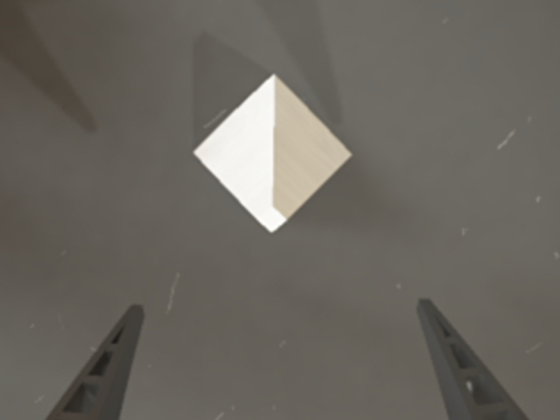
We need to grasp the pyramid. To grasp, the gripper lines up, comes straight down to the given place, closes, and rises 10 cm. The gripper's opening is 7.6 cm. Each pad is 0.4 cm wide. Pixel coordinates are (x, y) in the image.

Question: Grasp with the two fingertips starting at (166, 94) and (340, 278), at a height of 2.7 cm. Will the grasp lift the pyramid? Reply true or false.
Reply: true
